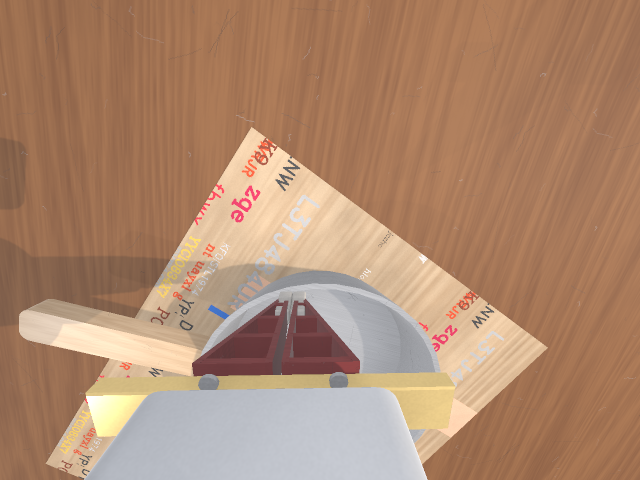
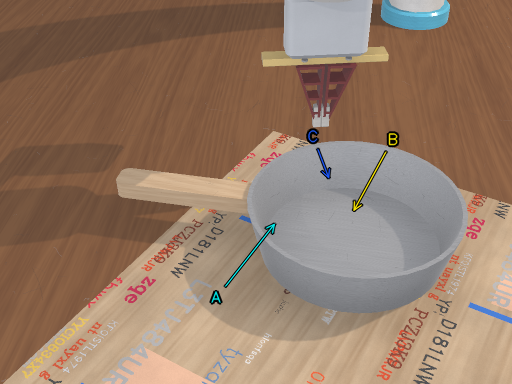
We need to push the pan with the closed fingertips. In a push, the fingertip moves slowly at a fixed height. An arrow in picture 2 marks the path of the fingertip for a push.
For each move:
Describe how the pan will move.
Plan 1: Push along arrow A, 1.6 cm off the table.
It slides, and turns clockwise by about 25° (seen from above).
